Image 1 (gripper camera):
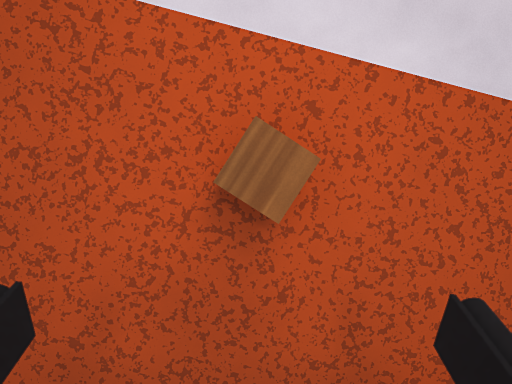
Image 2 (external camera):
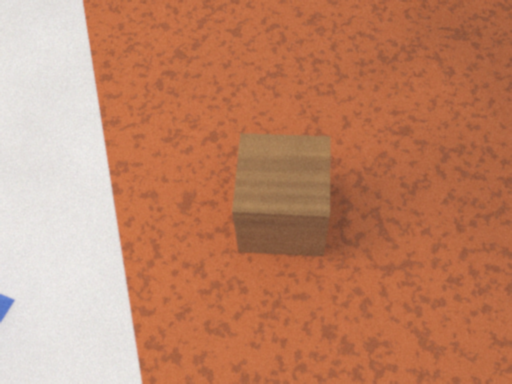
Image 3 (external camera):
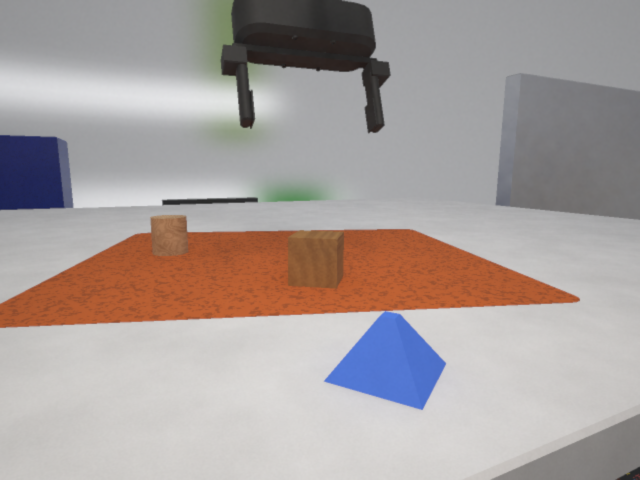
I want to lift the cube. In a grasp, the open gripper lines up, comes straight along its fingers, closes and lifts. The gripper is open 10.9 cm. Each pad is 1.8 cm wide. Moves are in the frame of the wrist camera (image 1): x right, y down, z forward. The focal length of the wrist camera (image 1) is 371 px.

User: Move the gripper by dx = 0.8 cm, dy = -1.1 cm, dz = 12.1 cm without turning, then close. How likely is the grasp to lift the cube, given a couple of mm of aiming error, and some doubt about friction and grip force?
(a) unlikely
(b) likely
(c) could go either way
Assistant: a

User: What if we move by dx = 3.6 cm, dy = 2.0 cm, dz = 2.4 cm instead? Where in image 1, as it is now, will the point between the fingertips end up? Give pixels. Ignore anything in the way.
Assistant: (351, 351)
